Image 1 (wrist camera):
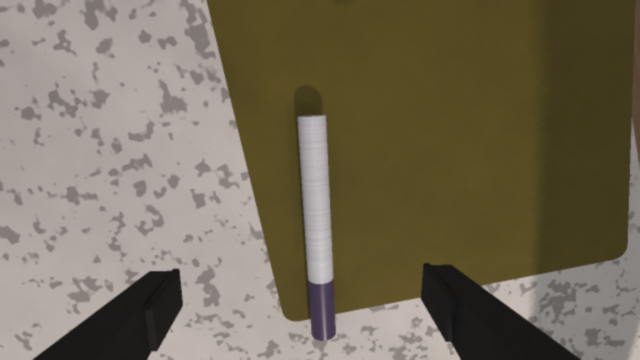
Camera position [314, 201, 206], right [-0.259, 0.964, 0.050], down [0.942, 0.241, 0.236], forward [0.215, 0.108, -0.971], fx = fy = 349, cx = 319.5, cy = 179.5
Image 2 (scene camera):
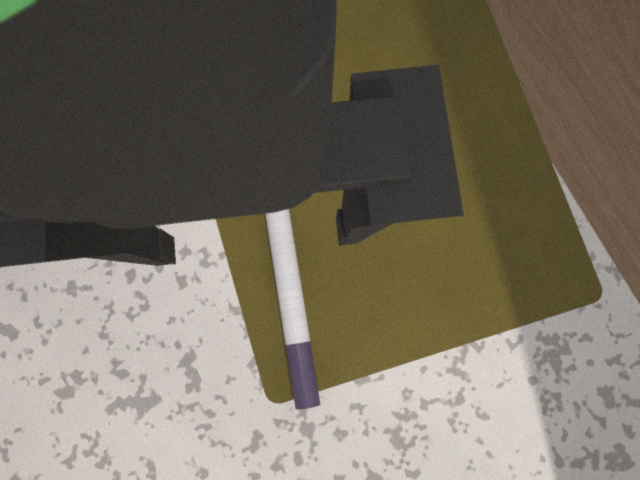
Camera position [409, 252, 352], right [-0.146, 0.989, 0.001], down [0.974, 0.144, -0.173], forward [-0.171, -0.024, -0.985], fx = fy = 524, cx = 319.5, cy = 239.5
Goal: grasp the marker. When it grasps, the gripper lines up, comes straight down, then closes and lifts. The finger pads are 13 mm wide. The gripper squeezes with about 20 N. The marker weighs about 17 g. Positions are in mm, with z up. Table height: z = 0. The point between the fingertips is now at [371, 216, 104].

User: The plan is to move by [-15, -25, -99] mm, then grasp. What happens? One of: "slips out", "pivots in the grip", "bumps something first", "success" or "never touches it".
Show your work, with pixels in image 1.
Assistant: Open fingertips: [200, 164] and [334, 163]
Their height above the table: 5 mm
Way in: clear.
The fingers overlap it by 11 mm from their tips.
Width at the pads: 20 mm
Once gripped, the pads press on it head-on.
Weight: about 17 g
Center of mass: [318, 233], 43 mm horizontally from the middle of where it's gripped
The pads can hold that.
Answer: success
